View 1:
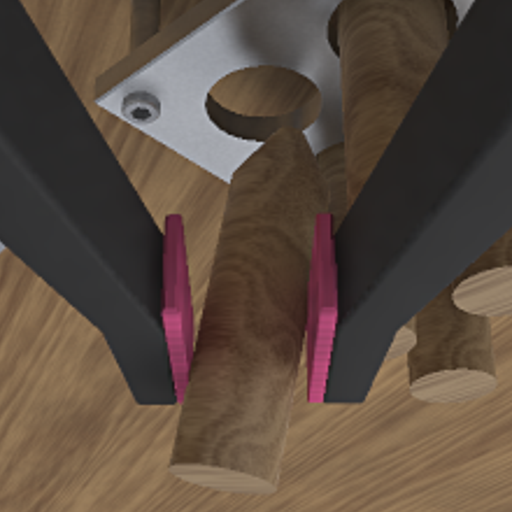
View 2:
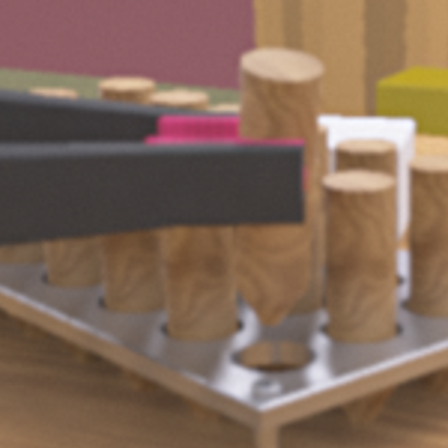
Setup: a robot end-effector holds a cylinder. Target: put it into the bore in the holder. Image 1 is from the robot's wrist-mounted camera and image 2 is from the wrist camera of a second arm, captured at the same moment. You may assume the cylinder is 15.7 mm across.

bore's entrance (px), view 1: x=263, y=105
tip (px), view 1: x=291, y=135
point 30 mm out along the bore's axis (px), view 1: x=265, y=265
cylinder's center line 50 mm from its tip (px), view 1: x=231, y=434
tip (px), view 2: x=268, y=320
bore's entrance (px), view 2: x=273, y=356
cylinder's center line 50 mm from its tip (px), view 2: x=280, y=98
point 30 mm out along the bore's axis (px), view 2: x=268, y=220
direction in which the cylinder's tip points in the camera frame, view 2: [-0.13, 0.79, 0.60]
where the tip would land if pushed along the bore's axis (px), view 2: x=270, y=349
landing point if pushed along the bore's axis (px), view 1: x=290, y=100

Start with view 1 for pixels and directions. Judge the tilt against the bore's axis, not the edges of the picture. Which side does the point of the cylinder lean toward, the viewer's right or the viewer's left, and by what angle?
The viewer's right, 11.1°

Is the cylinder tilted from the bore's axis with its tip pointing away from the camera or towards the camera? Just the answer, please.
towards

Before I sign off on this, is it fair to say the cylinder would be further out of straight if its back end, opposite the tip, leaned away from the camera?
Yes

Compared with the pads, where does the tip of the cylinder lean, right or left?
right
